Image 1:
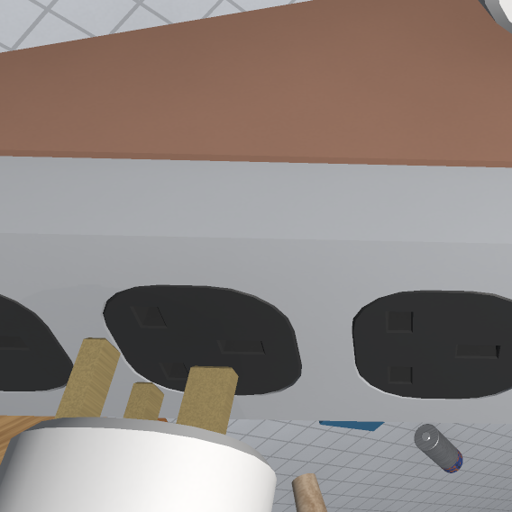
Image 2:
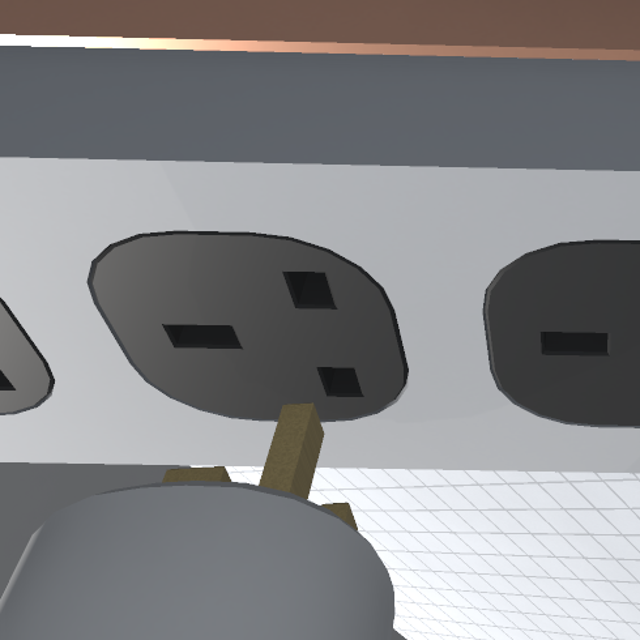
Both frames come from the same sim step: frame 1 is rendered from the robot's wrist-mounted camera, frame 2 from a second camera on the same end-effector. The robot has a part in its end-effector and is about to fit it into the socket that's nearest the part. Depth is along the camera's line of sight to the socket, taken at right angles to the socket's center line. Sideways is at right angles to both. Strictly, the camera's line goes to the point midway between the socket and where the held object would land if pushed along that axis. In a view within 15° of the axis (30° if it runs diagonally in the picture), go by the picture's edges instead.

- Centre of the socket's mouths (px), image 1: (206, 346)
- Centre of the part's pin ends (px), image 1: (176, 368)
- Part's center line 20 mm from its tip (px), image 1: (146, 479)
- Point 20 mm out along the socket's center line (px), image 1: (182, 435)
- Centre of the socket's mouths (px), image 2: (257, 337)
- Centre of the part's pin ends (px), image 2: (255, 471)
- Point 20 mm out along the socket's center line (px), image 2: (214, 472)
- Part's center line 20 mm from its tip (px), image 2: (212, 608)
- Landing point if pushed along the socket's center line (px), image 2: (278, 390)
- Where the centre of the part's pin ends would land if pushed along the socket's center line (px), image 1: (193, 311)
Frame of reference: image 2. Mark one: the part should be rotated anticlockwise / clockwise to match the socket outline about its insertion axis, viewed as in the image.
clockwise
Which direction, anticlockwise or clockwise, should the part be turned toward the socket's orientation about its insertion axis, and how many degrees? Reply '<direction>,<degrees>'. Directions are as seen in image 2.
clockwise,4
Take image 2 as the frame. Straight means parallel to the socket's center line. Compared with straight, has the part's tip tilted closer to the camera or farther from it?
Farther from the camera.
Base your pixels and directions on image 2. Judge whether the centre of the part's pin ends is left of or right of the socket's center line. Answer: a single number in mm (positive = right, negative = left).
4.8
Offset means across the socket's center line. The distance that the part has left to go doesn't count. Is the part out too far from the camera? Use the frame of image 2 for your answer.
Yes
